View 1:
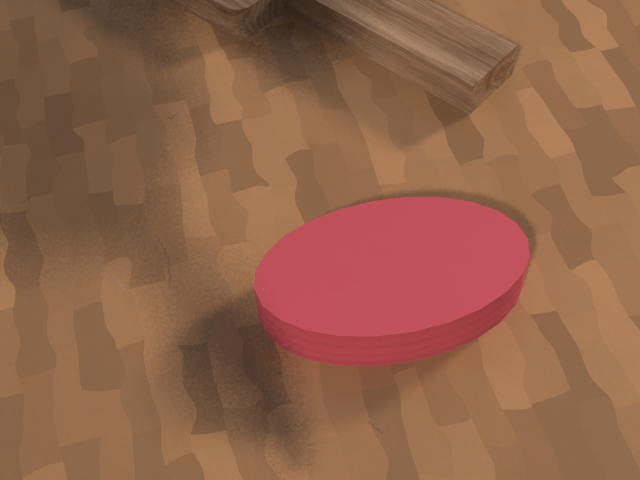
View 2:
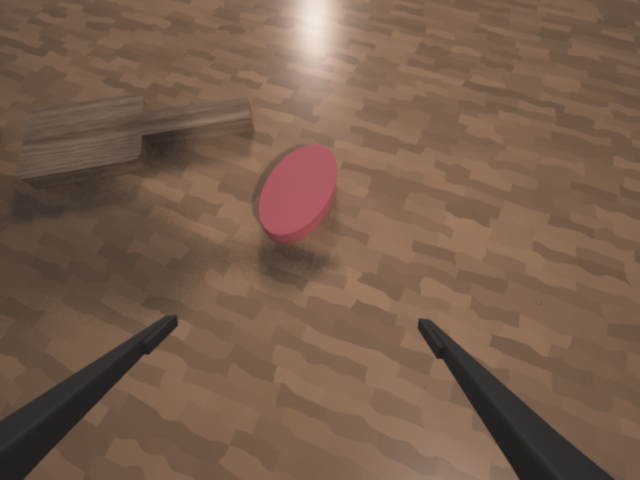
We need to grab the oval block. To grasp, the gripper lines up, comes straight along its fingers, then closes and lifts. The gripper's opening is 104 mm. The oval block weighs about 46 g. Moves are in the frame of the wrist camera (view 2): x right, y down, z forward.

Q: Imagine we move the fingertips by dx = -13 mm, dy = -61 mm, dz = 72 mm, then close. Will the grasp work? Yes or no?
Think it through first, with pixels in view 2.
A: Open fingertips: (212, 201) and (362, 203)
Their height above the table: 19 mm
Way in: clear.
Between the pads: nothing. They close 1 mm short of it.
Answer: No
